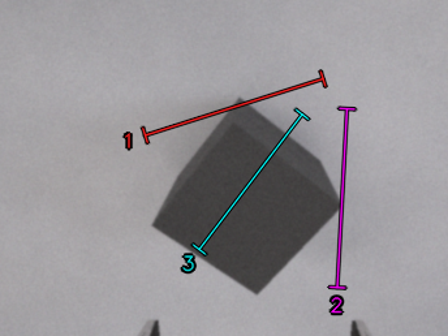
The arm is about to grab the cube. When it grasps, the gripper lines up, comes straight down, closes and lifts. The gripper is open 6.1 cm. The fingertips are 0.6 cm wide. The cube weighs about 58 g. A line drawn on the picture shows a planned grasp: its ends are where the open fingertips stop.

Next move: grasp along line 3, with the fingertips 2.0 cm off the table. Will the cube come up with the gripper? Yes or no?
Yes
